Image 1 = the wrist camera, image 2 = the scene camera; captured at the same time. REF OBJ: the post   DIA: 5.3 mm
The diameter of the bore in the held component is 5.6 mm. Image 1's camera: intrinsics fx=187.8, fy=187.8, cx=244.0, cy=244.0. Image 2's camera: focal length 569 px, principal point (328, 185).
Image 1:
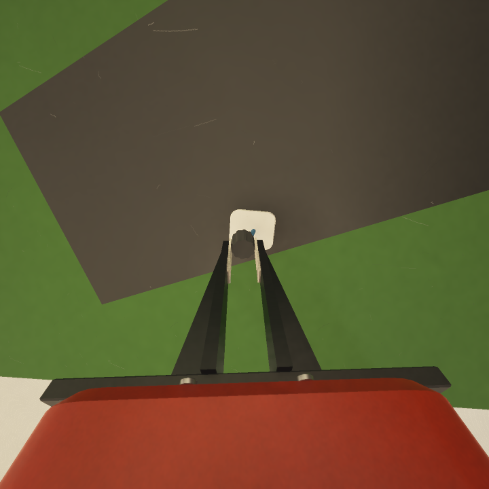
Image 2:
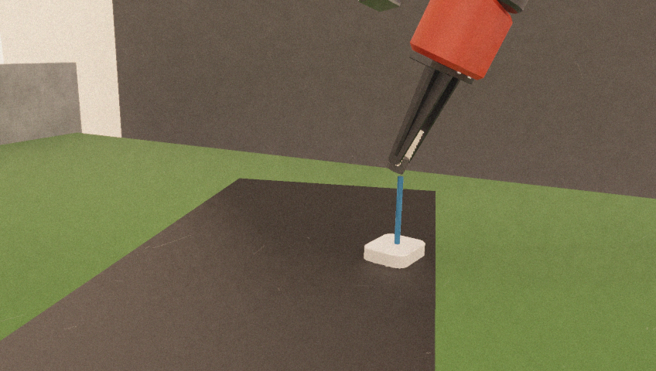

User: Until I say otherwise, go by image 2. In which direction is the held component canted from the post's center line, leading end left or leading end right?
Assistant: Left
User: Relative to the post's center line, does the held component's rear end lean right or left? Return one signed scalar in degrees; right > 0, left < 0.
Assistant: 23
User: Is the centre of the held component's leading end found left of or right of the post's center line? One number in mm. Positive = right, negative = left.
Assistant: -6
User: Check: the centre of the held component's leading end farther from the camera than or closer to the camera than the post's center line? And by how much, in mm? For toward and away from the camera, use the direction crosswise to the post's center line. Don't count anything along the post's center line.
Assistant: 0 mm
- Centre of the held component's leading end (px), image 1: (242, 238)
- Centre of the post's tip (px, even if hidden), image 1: (246, 244)
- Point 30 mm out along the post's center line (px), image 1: (240, 254)
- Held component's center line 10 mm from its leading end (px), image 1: (243, 246)
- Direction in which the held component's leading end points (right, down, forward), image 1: [-0.02, -0.57, 0.82]
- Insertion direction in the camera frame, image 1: [0.14, -0.23, 0.96]
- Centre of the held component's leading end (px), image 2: (394, 170)
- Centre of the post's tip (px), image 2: (400, 176)
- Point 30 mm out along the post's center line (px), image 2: (402, 143)
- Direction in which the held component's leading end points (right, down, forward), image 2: [-0.41, 0.87, 0.27]
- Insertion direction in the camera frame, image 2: [-0.02, 0.97, 0.24]
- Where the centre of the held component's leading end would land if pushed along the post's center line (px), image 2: (394, 176)
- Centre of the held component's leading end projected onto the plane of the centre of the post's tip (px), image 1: (243, 237)
